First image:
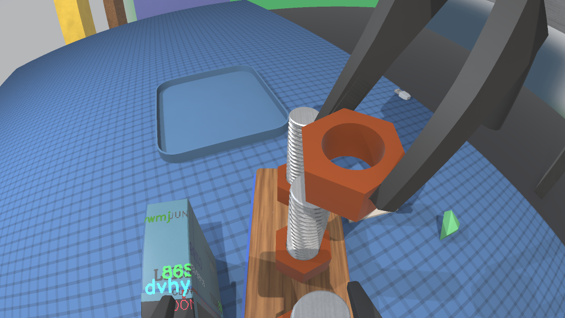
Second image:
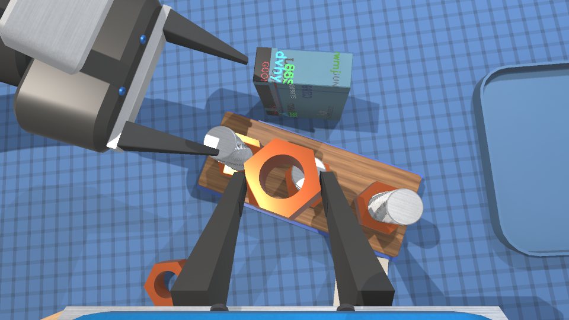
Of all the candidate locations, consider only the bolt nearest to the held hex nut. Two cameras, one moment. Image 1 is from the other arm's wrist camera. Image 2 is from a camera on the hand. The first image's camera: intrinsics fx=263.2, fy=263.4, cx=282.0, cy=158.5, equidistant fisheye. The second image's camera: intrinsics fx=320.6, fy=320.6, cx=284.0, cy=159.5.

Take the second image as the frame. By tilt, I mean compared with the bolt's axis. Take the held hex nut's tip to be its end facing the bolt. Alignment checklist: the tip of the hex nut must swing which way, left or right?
left
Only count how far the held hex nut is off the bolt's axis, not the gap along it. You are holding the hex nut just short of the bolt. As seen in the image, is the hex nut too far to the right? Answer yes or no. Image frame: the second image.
No
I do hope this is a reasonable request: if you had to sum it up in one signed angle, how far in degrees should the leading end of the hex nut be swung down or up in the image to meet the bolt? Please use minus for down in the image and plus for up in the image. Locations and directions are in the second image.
+7°
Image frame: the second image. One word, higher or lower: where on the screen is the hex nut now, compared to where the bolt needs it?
lower
